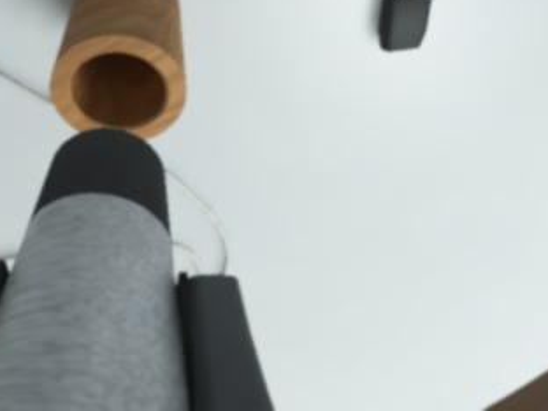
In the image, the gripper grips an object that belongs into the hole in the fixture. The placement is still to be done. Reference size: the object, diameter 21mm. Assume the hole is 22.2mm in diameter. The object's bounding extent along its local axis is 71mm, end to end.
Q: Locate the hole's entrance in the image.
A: (117, 93)
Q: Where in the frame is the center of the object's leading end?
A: (107, 176)
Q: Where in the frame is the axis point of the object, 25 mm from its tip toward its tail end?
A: (98, 247)
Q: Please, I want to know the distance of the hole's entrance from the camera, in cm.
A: 14.2 cm
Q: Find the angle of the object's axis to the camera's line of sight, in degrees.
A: 27
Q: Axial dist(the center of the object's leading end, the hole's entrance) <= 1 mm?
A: no
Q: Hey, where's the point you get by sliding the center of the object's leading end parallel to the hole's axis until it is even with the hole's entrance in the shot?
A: (117, 82)
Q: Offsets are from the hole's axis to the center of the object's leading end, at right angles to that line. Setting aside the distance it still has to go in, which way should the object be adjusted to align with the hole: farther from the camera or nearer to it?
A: Farther
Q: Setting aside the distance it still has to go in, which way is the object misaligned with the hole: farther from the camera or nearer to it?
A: Nearer
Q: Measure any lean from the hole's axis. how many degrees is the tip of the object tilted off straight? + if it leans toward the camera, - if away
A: -17°
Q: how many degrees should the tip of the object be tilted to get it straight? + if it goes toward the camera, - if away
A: +17°
